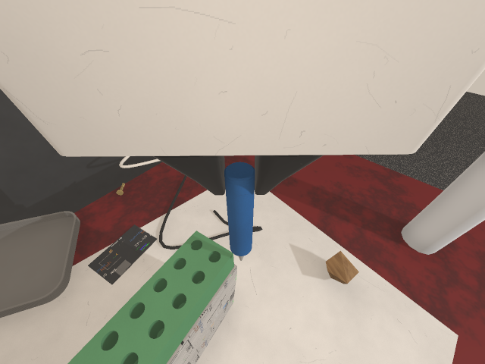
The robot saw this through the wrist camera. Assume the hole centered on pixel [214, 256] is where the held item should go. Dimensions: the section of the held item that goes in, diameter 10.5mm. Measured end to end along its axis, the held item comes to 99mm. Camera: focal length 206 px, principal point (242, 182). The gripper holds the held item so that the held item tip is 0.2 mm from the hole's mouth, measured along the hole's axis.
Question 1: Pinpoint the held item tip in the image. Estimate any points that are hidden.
(241, 259)
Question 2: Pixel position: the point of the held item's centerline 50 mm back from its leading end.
(240, 223)
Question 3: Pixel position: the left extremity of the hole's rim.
(208, 257)
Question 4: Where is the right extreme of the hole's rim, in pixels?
(220, 255)
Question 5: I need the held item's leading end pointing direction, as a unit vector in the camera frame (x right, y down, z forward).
[0.01, 0.77, 0.64]
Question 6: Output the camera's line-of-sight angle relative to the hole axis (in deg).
29.4°
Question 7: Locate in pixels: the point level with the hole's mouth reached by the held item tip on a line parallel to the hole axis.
(241, 259)
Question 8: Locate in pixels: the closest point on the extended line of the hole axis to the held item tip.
(214, 256)
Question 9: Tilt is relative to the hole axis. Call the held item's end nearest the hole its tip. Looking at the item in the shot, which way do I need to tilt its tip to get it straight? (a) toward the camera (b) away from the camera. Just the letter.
b
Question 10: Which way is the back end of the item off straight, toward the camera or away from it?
Away from the camera, by 1.8°.
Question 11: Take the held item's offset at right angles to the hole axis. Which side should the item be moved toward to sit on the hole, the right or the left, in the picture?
left
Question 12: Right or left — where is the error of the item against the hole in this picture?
Right
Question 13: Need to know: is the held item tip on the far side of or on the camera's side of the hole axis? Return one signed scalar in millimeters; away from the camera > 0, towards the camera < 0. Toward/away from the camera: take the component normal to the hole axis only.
-6.6
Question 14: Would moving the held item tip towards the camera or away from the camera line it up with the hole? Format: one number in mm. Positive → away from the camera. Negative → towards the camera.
6.6
